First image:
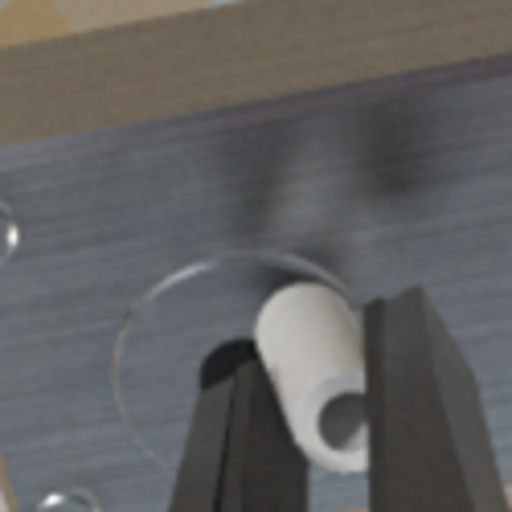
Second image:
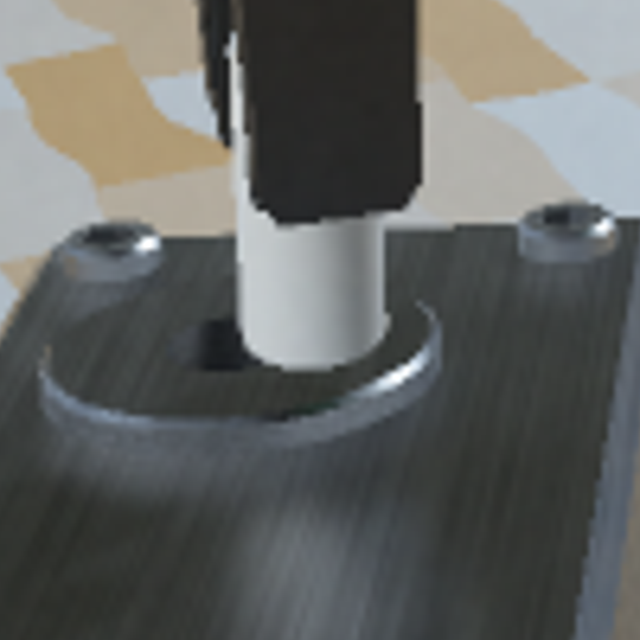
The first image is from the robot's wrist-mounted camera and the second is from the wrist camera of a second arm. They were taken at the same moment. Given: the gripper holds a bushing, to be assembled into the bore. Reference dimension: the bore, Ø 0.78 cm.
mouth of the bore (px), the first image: [247, 381]
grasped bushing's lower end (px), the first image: [305, 330]
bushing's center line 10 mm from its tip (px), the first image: [329, 381]
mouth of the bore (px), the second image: [240, 341]
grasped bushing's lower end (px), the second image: [314, 328]
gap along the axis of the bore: 2.8 mm
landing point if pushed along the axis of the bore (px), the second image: [318, 379]
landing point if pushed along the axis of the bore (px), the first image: [305, 313]
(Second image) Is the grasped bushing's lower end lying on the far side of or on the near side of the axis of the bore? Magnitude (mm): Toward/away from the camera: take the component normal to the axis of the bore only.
6.4 mm to the near side
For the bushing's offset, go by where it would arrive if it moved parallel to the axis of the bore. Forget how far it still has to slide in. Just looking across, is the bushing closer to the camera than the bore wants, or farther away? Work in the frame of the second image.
closer
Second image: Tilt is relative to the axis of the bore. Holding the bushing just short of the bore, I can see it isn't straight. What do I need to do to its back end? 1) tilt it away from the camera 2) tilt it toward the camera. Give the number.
1
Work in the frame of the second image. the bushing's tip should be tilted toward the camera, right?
yes
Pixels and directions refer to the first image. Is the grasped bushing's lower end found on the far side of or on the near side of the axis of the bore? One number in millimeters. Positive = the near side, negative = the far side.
6.2
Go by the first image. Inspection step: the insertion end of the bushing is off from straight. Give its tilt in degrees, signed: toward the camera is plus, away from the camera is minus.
-7°
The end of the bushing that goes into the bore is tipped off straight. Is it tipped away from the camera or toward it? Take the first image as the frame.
away
